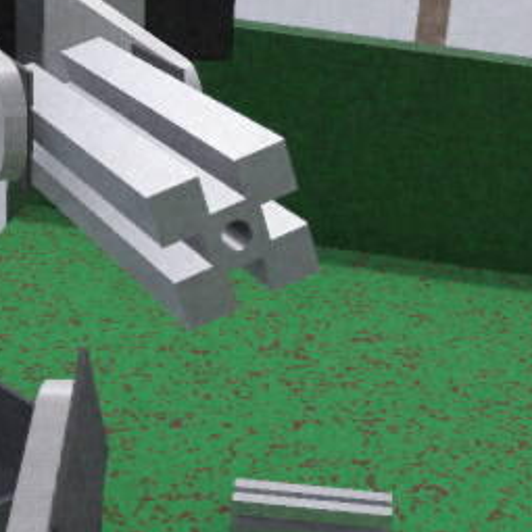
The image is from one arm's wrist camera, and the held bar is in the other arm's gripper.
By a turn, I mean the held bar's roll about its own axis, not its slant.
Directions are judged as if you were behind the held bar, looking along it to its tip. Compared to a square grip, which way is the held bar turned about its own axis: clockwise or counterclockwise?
clockwise
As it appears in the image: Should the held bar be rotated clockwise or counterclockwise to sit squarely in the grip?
clockwise
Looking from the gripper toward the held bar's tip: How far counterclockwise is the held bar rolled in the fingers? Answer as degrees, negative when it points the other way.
-20
